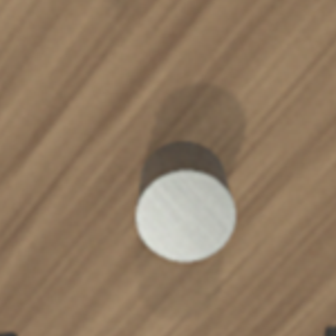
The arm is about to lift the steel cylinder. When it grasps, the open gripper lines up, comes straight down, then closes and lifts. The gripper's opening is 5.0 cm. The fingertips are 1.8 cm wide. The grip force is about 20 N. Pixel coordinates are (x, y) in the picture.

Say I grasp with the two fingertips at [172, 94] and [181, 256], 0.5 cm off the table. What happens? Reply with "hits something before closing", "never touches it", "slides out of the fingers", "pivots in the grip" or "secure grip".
secure grip
